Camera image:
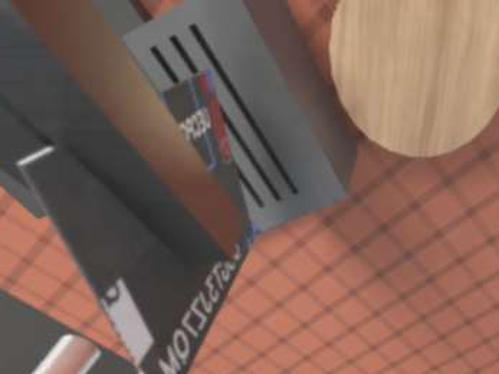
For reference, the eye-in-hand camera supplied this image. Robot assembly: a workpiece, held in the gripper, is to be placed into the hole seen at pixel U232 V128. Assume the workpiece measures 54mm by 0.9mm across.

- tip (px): (234, 163)
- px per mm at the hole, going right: 3.0
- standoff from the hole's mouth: 11.1 mm
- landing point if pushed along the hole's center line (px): (243, 151)
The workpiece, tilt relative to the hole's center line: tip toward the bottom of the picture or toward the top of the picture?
down
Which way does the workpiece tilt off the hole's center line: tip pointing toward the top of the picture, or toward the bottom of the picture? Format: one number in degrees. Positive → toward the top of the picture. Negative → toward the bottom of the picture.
-3
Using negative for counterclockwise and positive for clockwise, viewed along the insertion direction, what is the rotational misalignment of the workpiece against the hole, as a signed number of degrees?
+21°
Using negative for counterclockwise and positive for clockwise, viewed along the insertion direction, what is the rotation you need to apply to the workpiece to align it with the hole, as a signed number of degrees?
-21°
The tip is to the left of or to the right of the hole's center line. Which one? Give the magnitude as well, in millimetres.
1.5 mm right
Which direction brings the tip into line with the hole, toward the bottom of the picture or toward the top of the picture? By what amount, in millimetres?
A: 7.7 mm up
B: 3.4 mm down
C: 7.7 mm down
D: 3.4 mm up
A
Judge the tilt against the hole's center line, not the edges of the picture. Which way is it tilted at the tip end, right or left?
left
